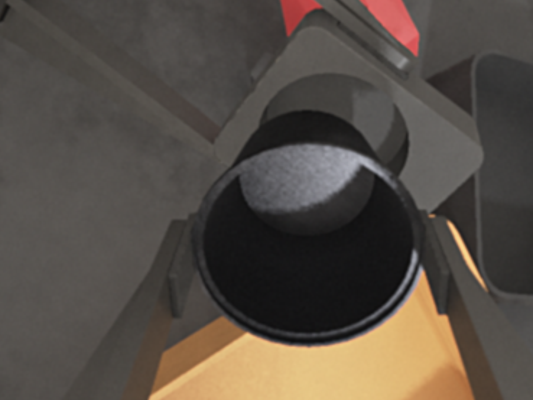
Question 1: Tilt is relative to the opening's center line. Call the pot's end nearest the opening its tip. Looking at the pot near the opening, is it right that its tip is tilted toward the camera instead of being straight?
No
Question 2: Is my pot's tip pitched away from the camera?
Yes.
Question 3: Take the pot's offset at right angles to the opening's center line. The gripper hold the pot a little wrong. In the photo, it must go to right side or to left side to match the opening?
Right side
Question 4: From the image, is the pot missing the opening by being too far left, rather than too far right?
Yes
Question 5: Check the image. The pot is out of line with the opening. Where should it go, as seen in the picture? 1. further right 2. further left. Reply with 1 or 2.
1
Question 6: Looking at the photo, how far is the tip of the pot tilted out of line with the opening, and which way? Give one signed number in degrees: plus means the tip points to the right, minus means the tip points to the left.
-6°
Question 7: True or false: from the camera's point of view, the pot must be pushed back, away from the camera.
False
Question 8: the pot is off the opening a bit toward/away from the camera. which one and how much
away, 4.8 mm
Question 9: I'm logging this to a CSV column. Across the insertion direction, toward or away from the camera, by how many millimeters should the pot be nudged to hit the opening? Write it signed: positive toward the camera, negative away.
4.8
